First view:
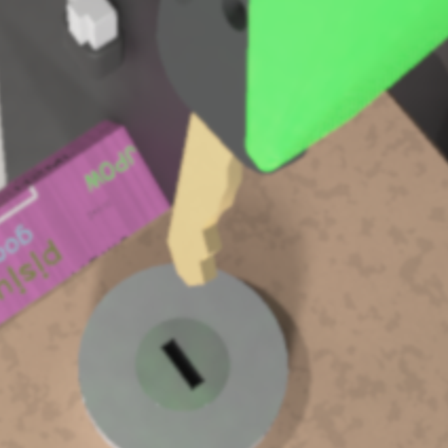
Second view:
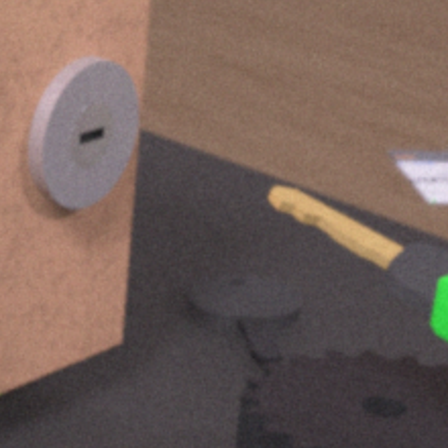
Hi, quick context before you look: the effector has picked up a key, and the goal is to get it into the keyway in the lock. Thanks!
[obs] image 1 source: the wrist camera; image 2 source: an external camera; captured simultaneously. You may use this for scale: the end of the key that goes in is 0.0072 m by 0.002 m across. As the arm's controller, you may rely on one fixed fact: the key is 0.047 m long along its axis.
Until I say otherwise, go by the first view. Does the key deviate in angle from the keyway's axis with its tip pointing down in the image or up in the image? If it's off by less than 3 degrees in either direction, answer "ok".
down
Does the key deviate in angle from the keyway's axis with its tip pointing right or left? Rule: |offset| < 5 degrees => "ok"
left
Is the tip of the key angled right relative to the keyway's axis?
no
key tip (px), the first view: (190, 275)
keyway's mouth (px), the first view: (182, 364)
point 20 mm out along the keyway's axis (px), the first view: (185, 326)
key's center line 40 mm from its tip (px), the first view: (242, 26)
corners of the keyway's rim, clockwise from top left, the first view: (159, 347), (173, 337), (205, 381), (191, 391)
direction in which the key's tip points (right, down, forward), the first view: [-0.09, 0.69, 0.72]
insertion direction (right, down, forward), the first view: [0.03, 0.41, 0.91]
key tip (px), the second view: (272, 192)
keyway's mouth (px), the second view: (91, 135)
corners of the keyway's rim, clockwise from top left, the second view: (79, 133), (104, 126), (103, 137), (78, 145)
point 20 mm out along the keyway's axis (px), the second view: (173, 161)
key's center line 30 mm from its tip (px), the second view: (417, 271)
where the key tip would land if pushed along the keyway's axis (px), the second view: (91, 135)
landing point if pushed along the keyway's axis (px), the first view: (183, 365)
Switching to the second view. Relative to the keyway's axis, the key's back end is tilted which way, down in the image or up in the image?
down
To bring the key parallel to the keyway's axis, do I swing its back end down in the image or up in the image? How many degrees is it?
up, 11 degrees
